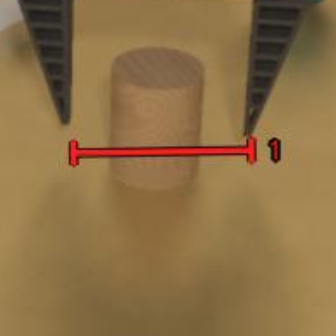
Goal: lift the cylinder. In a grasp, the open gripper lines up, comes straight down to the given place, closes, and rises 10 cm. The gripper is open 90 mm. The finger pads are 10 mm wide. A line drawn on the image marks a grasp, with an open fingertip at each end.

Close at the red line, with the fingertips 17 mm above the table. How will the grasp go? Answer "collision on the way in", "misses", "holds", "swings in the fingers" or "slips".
holds
